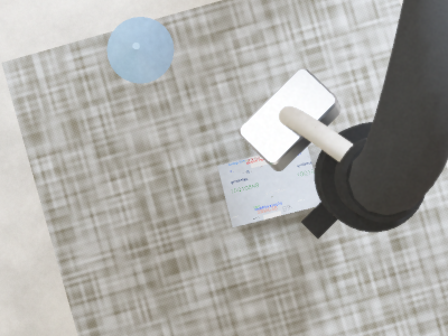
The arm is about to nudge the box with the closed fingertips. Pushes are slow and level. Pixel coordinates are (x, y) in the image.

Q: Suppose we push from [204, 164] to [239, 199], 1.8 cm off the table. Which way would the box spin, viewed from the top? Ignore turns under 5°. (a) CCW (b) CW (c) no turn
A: a
